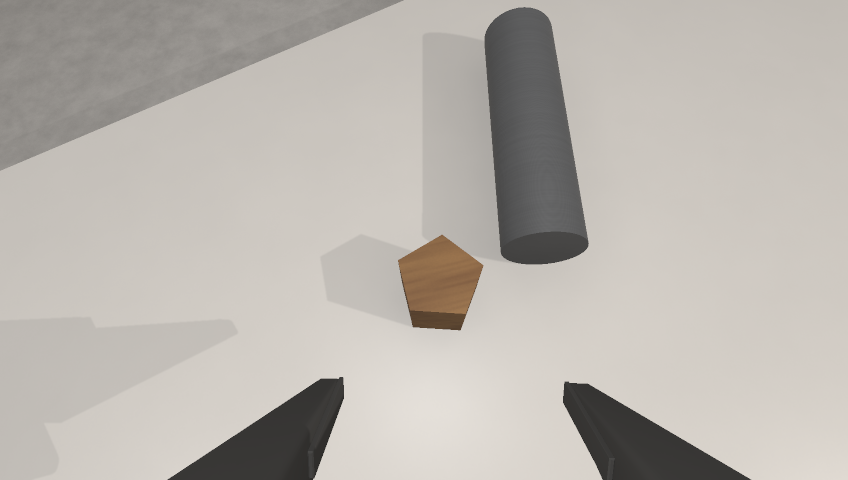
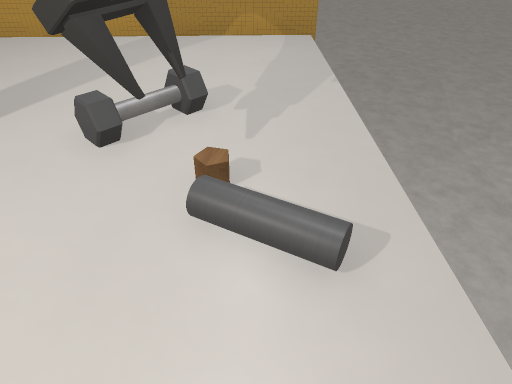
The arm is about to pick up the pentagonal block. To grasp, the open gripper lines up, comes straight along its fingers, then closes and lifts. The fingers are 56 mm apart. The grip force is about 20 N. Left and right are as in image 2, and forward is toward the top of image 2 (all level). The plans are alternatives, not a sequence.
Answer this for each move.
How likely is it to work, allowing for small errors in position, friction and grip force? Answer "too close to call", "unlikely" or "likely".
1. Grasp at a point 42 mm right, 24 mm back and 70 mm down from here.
likely
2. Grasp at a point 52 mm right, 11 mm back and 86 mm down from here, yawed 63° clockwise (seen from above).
too close to call
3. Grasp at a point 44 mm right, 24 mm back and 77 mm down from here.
likely
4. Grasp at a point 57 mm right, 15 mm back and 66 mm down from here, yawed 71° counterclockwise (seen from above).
unlikely
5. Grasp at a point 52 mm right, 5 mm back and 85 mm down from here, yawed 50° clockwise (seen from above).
unlikely
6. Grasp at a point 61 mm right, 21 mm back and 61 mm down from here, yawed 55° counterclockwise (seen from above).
unlikely
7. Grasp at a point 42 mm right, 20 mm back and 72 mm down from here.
likely
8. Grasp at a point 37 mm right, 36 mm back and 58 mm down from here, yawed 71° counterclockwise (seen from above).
unlikely
